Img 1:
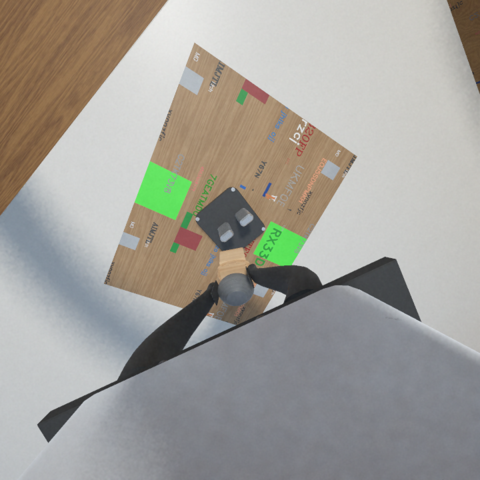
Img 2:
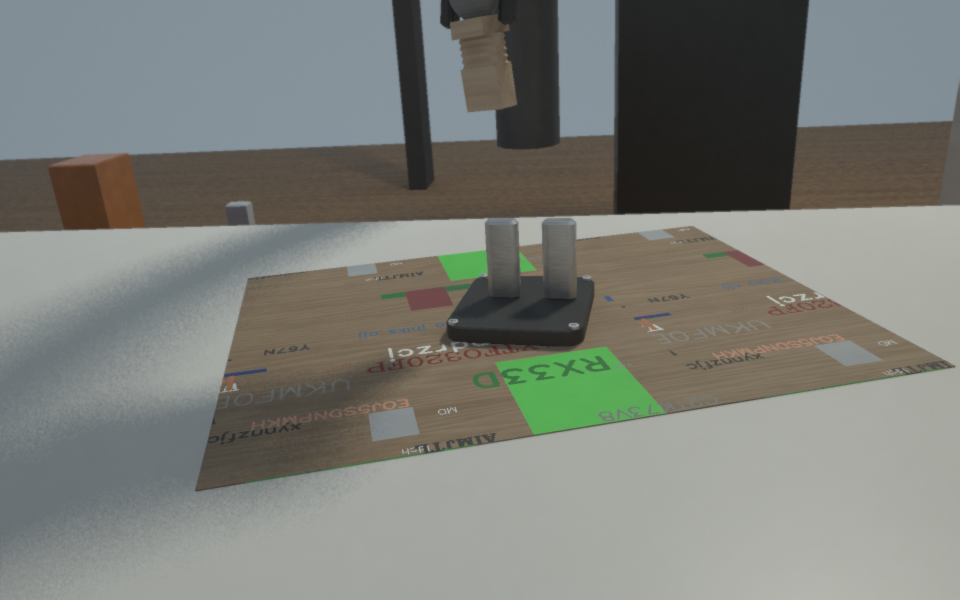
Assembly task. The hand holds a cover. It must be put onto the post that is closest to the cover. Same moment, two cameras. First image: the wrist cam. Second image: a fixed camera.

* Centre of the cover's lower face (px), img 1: [232, 255]
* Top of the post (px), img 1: [227, 236]
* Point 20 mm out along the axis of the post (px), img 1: [228, 241]
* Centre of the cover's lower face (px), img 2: [492, 108]
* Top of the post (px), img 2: [501, 219]
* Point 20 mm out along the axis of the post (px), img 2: [499, 186]
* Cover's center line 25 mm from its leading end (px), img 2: [485, 63]
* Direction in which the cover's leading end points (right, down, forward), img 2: [0.16, 0.93, 0.33]
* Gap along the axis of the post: 65.5 mm
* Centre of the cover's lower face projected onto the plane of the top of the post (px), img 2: [497, 219]
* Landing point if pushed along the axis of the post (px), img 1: [225, 237]
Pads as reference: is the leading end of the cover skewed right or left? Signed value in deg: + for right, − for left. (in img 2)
+4.3
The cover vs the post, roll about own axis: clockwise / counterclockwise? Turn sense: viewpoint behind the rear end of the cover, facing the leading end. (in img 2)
Clockwise
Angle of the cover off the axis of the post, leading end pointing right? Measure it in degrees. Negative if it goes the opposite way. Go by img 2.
+6.1
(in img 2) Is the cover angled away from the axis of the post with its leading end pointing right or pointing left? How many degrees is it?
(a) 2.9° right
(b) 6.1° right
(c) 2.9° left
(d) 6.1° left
b
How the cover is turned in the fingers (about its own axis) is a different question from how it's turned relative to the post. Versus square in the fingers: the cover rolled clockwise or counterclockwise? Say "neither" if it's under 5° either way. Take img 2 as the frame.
Clockwise
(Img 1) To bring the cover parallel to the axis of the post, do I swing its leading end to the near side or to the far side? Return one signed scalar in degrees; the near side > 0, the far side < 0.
-2.0
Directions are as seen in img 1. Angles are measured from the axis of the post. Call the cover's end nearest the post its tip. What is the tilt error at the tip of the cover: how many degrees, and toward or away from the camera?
2.0° toward the camera
